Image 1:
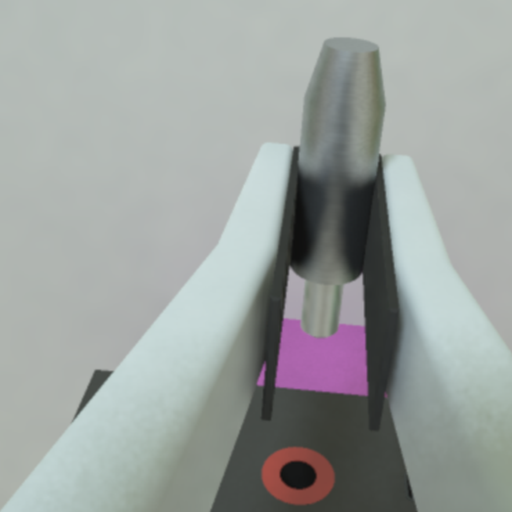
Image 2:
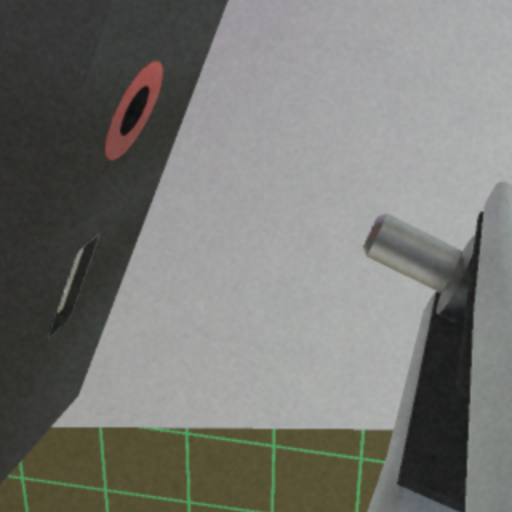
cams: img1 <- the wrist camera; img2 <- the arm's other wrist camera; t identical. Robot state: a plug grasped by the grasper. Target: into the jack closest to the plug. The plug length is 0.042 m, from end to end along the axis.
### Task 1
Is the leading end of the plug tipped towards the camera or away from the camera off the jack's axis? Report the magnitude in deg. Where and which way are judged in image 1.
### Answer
1° towards
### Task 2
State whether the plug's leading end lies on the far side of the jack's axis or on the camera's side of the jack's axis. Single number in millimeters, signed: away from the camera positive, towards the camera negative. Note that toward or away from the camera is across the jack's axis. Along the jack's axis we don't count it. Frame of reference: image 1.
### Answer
1.4
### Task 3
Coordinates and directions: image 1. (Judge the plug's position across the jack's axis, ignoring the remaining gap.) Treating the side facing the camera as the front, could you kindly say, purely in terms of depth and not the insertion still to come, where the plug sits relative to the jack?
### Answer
Behind it
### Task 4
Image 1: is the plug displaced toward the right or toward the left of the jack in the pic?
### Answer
toward the right
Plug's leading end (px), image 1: x=319, y=330
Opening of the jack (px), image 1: x=298, y=474
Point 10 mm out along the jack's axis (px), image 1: x=303, y=428
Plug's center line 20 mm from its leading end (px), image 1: x=332, y=207
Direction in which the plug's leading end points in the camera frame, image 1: [-0.08, 0.89, 0.45]
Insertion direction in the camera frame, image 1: [-0.08, 0.88, 0.47]
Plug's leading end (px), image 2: x=370, y=231
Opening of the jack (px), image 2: x=134, y=110
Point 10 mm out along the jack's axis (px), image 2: x=221, y=155
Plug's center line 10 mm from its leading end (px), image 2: x=448, y=270
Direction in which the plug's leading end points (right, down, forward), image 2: [-0.88, -0.44, -0.17]
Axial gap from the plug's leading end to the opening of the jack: 27.9 mm
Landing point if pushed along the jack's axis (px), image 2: x=138, y=113
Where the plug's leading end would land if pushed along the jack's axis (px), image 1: x=303, y=468
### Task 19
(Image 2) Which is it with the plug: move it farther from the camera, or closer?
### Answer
Move it closer to the camera, 1.6 mm.
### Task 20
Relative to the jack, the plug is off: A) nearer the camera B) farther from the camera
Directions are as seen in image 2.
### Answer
B
